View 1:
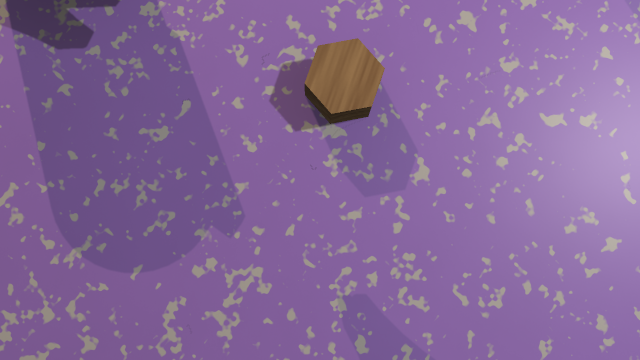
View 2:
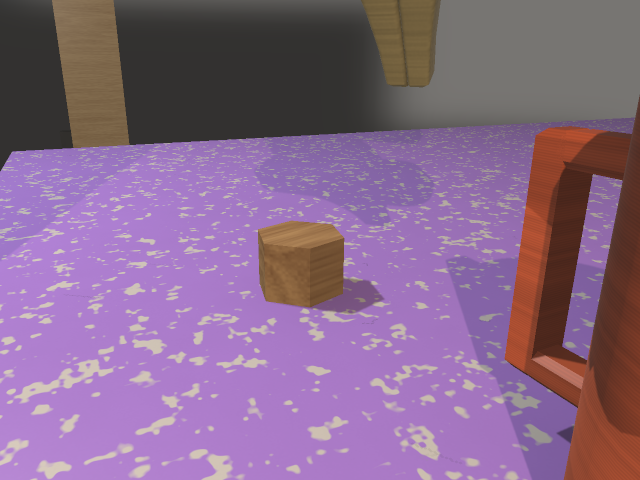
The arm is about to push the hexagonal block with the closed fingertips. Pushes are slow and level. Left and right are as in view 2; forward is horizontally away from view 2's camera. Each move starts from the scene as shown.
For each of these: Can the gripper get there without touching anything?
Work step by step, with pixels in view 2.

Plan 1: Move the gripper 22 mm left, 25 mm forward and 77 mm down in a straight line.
Path of the gripper's tip: [410, 80] to [334, 276]
Height above the table: 96 mm to 19 mm
Nothing is in the way.
Answer: Yes

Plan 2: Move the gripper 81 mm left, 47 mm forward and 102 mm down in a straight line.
Path of the gripper's tip: [410, 80] to [203, 305]
Height above the table: 96 mm to -6 mm
After 130 mm, a finger hits the table at [217, 302].
Answer: No
